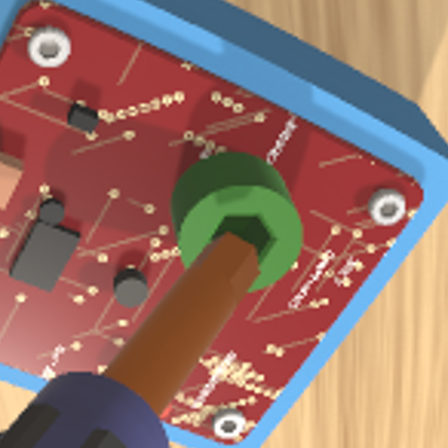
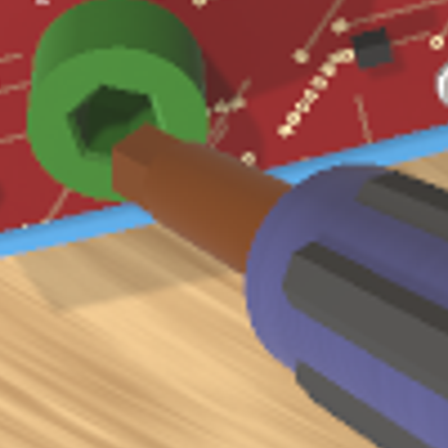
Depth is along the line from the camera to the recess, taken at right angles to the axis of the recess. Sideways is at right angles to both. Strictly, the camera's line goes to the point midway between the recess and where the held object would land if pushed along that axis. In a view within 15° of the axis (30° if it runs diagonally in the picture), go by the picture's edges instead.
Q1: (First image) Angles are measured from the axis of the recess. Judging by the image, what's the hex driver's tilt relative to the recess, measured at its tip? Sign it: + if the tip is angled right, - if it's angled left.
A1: 28°

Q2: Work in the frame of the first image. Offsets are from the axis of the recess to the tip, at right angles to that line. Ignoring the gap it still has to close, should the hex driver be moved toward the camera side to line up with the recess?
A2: No

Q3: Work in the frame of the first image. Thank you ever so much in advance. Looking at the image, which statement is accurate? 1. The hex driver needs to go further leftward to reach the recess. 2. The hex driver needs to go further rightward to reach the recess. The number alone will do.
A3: 2

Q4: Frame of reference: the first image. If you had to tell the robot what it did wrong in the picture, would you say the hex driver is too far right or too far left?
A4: I'd say it's too far left.

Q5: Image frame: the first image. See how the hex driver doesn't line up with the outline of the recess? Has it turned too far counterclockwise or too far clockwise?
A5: clockwise

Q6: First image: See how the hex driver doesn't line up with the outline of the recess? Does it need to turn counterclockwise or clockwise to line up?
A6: counterclockwise

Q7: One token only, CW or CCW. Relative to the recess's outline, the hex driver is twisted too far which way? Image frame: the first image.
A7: CW
